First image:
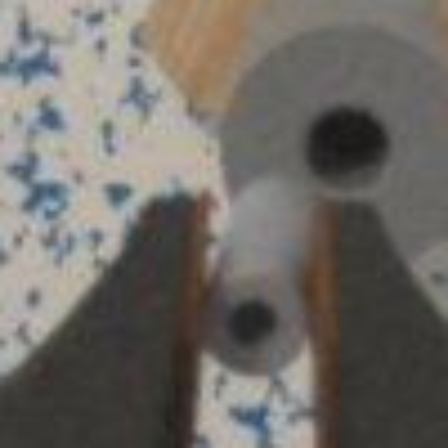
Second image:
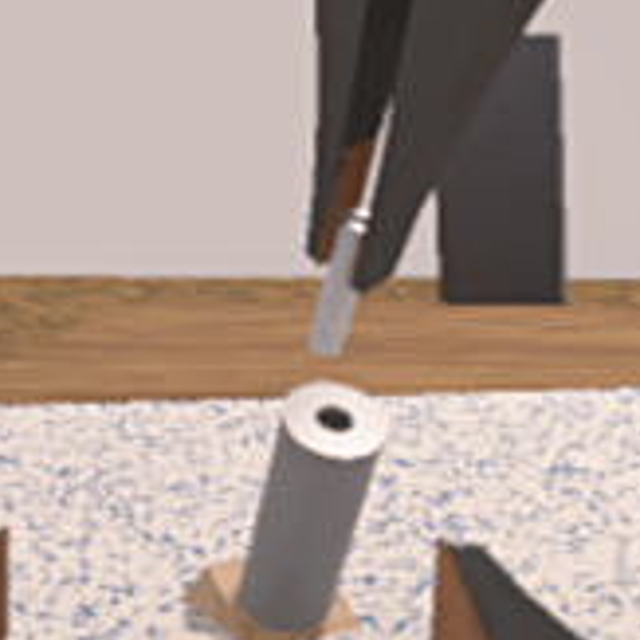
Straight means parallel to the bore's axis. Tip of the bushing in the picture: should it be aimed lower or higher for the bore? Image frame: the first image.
higher
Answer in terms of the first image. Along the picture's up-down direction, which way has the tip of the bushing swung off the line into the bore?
Downward
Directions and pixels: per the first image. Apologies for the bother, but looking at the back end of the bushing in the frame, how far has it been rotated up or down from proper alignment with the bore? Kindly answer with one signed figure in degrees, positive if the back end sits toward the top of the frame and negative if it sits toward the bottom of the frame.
+2.2°
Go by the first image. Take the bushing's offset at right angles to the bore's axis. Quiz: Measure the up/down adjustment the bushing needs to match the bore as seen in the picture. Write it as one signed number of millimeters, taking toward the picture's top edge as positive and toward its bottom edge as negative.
+1.7 mm
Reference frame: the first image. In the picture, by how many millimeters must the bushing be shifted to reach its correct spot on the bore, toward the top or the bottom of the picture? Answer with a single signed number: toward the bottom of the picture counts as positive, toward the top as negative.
-1.7 mm
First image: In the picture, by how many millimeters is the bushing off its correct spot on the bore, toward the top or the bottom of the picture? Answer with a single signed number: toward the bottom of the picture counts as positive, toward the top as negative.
+1.7 mm
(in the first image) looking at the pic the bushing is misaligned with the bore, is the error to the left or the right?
to the left
